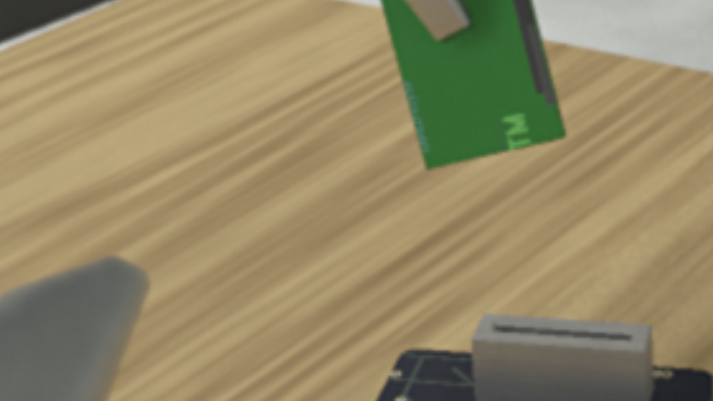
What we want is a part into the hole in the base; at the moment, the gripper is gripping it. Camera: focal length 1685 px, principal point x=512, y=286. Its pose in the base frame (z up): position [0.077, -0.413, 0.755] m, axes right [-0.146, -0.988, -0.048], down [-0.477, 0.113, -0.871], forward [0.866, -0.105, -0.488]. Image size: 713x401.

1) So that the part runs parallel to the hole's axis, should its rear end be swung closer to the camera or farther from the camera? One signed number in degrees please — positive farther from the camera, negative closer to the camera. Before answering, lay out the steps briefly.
If it were straight, the part would be seen about 65° from end-on
It's seen about 84° from end-on
Its rear end leans 84 - 65 = 19° farther from the camera, so its leading end points closer to the camera
Answer: -19
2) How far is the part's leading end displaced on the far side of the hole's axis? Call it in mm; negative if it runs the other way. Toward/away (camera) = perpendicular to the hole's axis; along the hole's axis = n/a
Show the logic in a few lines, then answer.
Leading end at x=495, y=153, hole at x=561, y=330
Gap along the axis ≈ 36.6 mm
Pushed straight in, it lands at x=507, y=345
Its miss has a component of 12.1 px closer to the camera
Scale that way ≈ 2.95 px/mm
Offset = 12.1 / 2.95 = 4.1 mm
Answer: -4.1
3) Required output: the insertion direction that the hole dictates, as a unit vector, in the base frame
[0.00, 0.00, -1.00]
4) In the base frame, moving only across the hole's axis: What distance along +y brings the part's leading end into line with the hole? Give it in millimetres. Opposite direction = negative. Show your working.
Move right ≈ 9.7 mm, along [-0.13, -0.99, 0.00]
Move farther from the camera ≈ 4.1 mm, along [0.99, -0.13, 0.00]
y: 9.7 × -0.99 + 4.1 × -0.13 = -10.1 mm
Answer: -10.1
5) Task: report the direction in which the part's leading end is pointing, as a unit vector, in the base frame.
[-0.32, -0.16, -0.93]
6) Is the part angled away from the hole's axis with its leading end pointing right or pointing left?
Right
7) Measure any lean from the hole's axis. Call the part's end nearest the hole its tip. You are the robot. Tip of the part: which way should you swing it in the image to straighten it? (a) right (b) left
b
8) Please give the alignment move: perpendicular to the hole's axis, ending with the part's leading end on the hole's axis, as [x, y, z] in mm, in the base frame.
[2.8, -10.2, 0.0]
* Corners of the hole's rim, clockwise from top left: x=496, y=322, x=631, y=332, x=629, y=339, x=493, y=329
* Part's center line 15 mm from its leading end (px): x=472, y=64
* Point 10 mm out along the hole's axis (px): x=560, y=281
